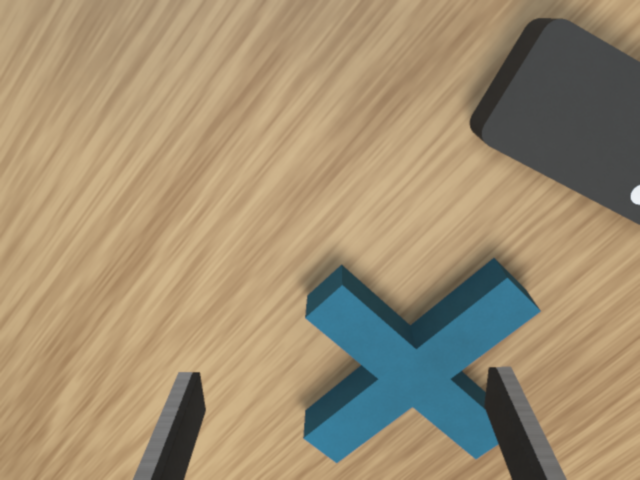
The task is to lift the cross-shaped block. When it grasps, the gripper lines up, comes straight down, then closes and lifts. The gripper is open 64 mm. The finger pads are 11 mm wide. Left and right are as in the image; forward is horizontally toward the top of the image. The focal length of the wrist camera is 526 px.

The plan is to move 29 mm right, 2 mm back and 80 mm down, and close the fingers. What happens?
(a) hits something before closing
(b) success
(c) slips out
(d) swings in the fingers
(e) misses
e
